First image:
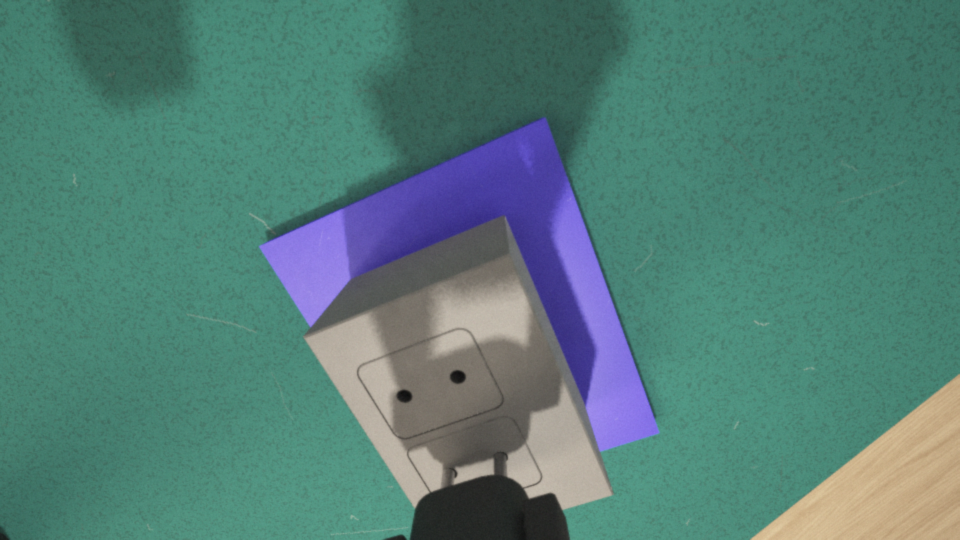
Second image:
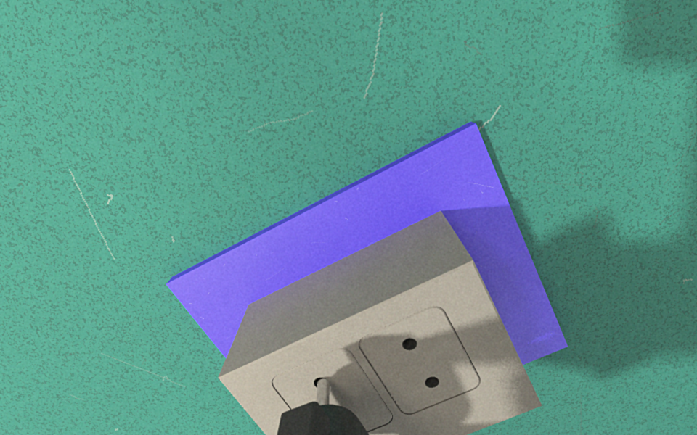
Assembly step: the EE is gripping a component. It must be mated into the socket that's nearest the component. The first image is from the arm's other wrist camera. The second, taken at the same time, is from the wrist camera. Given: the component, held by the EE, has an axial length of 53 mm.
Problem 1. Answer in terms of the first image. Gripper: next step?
Move the component 0.9 mm to the far side. Then guide it straight in.
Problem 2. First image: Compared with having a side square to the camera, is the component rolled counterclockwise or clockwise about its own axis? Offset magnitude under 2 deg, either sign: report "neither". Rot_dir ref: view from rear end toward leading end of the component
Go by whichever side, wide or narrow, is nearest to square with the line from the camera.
Counterclockwise
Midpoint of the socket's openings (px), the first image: [475, 465]
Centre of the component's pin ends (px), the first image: [474, 464]
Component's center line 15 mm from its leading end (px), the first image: [472, 501]
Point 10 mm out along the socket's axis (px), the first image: [474, 489]
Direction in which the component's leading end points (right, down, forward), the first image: [0.01, -0.33, 0.94]
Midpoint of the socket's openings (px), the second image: [333, 400]
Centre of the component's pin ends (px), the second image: [335, 400]
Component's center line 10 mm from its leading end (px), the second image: [335, 423]
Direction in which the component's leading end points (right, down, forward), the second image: [-0.03, -0.37, 0.93]
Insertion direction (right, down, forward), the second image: [-0.01, -0.36, 0.93]
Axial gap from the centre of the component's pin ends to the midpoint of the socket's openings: 0.3 mm
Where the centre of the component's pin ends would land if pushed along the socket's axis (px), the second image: [335, 399]
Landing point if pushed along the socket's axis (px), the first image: [474, 463]
